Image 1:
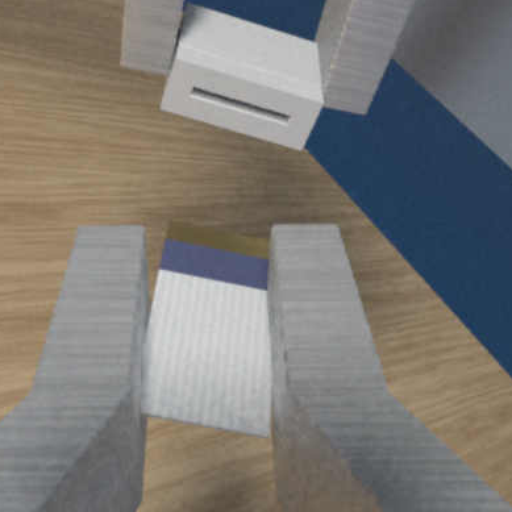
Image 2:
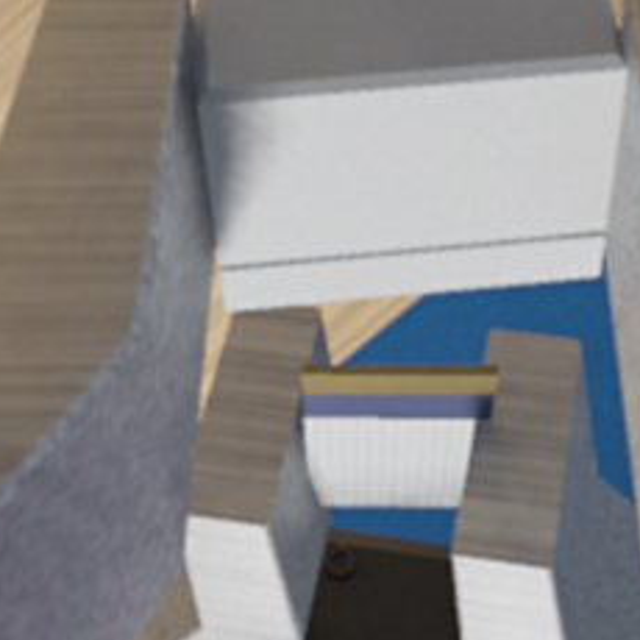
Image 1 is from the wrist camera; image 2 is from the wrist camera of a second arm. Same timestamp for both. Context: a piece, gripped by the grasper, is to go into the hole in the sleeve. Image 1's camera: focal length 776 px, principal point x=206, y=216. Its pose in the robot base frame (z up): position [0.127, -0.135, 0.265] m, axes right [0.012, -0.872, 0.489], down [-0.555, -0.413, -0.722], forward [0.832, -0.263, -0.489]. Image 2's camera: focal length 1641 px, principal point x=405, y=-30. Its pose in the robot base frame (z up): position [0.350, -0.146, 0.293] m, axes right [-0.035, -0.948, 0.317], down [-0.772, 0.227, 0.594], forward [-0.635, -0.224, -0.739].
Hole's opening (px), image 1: x=240, y=106
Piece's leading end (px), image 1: x=224, y=233
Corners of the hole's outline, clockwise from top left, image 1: x=193, y=87, x=290, y=117, x=287, y=124, x=191, y=95
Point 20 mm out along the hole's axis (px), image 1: x=236, y=171
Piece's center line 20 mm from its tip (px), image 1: x=211, y=338
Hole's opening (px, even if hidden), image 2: x=406, y=232
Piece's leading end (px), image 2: x=400, y=369
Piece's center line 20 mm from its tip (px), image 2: x=396, y=454
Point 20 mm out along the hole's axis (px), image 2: x=405, y=371
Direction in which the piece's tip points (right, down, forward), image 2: [0.02, -0.62, -0.79]
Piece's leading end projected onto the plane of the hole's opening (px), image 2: x=399, y=173
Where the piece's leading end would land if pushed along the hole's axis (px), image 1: x=232, y=131
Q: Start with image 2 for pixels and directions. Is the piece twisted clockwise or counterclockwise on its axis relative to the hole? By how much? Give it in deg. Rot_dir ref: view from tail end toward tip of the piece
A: 6 degrees counterclockwise
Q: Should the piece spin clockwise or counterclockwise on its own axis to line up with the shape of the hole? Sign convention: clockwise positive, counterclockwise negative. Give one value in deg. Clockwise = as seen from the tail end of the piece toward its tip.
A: +6
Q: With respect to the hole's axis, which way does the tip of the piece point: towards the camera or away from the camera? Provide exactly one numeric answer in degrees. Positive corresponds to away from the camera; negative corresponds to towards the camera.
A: -6
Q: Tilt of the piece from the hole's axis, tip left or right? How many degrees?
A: 1 degree right
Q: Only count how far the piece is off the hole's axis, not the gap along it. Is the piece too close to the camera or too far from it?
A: Too far
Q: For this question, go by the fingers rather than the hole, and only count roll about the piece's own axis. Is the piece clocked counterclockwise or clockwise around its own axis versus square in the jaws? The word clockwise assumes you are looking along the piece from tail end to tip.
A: Clockwise
